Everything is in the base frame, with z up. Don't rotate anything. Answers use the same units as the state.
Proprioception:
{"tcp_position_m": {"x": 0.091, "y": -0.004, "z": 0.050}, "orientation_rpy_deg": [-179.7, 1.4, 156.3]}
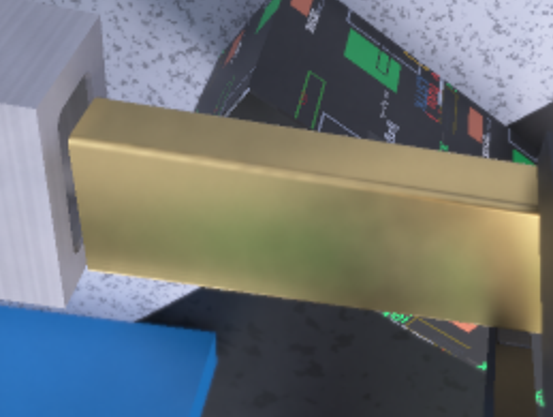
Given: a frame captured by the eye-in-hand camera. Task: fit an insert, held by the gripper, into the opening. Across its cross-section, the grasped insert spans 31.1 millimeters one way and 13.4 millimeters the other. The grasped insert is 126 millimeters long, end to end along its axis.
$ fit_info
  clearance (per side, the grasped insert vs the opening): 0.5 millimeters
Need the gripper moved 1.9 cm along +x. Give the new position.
{"x": 0.110, "y": -0.004, "z": 0.050}
